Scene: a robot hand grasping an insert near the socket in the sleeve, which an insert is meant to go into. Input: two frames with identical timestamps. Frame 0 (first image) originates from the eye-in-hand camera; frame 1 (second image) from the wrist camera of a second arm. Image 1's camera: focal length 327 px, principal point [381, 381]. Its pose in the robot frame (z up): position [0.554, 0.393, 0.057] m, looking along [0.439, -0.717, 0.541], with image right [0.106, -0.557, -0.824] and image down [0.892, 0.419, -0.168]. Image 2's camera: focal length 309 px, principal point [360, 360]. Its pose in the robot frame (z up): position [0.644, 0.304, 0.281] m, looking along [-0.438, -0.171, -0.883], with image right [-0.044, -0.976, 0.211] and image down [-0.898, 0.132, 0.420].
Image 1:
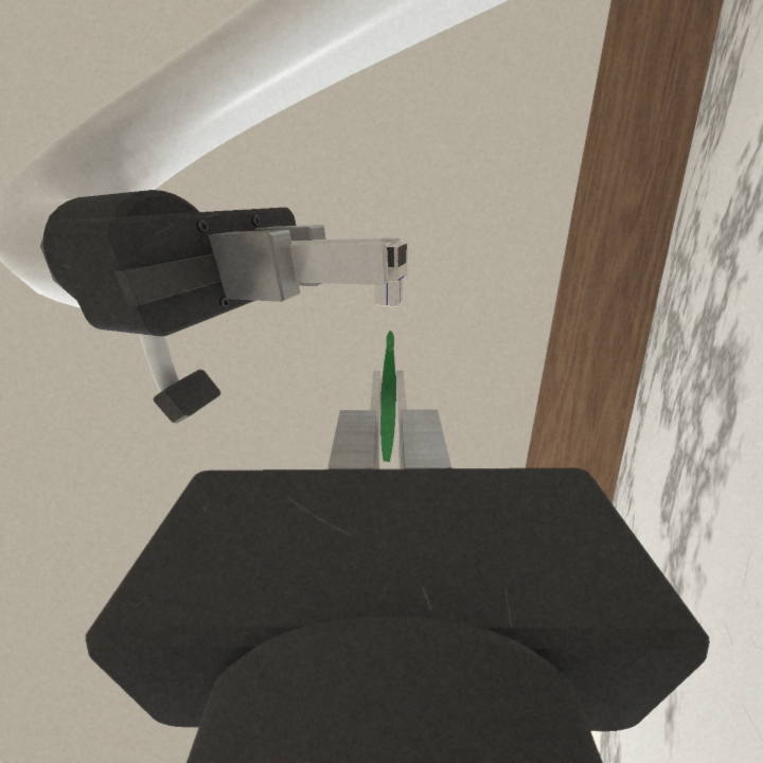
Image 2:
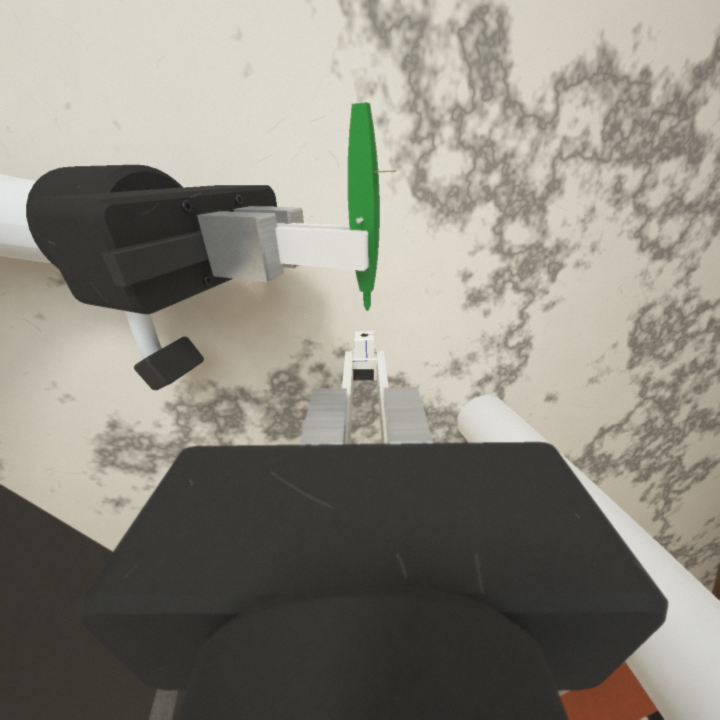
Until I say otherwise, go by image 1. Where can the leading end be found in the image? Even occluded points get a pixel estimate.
[390, 331]

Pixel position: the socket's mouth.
[388, 303]

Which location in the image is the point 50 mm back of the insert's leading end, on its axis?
[387, 419]

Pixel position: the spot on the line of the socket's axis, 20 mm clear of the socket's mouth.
[389, 345]

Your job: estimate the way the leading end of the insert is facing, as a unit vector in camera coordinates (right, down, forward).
[0.02, -0.87, -0.49]

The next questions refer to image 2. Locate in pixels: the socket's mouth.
[364, 335]

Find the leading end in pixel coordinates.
[367, 310]

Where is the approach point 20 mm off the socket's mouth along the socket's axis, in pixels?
[363, 297]

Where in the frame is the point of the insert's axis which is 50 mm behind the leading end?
[363, 194]

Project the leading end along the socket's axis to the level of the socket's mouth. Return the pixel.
[367, 335]

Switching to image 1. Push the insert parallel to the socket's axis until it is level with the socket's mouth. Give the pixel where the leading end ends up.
[390, 302]

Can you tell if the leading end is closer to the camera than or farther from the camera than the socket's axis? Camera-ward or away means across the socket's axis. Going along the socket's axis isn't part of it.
farther

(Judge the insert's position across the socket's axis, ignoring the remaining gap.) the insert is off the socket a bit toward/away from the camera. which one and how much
away, 1.5 mm

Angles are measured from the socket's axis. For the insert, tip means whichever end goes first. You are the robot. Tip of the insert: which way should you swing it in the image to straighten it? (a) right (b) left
b

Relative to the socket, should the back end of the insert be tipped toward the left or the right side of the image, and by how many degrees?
Toward the right side, 2 degrees

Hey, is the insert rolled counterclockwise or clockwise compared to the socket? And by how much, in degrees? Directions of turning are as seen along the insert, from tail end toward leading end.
Can't tell exactly from this view: somewhere between 25 deg clockwise and 9 deg counterclockwise. I'd look again from closer, or from another side.
